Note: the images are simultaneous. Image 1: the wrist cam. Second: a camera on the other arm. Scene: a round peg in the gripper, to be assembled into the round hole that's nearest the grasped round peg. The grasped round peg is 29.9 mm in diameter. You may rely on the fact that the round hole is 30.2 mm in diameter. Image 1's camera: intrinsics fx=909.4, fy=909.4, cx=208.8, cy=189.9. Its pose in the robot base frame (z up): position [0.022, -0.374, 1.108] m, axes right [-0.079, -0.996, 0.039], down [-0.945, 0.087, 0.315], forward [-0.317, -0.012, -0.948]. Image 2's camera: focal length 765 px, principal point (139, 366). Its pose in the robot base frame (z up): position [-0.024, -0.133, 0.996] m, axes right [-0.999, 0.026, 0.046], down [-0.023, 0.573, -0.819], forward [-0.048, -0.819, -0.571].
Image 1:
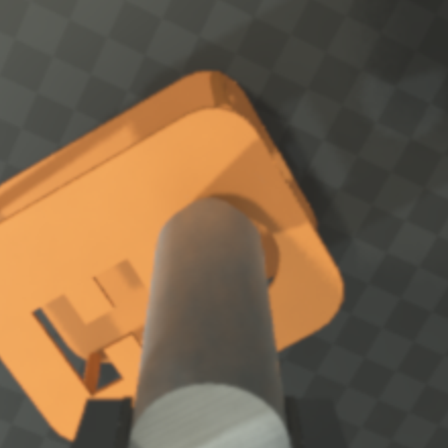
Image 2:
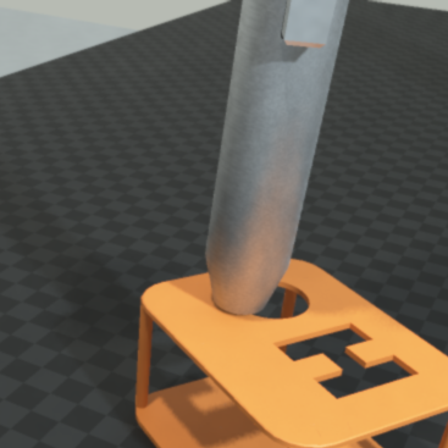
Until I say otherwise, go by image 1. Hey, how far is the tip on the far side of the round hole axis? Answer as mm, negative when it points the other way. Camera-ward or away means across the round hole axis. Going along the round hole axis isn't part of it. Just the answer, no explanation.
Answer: -13
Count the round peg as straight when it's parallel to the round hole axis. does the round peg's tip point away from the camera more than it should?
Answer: no
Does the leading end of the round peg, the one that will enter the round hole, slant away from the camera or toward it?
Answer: toward
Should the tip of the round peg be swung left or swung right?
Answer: It should be swung left.
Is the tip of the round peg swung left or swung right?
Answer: It's swung right.
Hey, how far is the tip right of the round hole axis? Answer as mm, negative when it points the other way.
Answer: -5
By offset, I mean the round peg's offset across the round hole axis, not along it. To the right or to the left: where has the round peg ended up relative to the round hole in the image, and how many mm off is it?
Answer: To the left, 5 mm
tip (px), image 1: (209, 227)
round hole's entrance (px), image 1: (231, 262)
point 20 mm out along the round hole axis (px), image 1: (235, 289)
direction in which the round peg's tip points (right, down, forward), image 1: [0.00, -0.35, 0.94]
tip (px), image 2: (239, 300)
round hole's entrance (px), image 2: (269, 298)
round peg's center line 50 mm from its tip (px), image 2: (263, 171)
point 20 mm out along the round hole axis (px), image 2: (277, 250)
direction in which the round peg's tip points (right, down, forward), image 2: [-0.08, 0.79, 0.60]
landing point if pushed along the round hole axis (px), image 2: (238, 304)
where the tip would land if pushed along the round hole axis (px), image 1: (209, 225)
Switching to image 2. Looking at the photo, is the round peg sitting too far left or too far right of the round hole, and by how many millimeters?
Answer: Too far left, 11 mm
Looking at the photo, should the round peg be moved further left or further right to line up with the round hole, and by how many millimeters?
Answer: Further right, 11 mm
